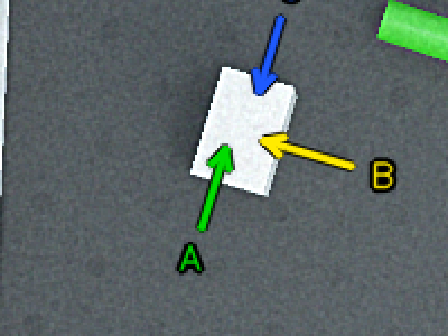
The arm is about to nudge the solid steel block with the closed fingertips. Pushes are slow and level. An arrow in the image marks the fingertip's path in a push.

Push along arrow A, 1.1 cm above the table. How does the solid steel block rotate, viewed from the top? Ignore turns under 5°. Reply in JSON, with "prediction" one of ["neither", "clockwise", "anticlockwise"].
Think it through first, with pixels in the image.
The push goes from (201, 228) to (225, 149).
In the image, it goes mostly up.
The center of mass is at (245, 133).
The push's line passes left of the center of mass.
Pushing up, left of the center of mass, turns it clockwise.
Answer: {"prediction": "clockwise"}
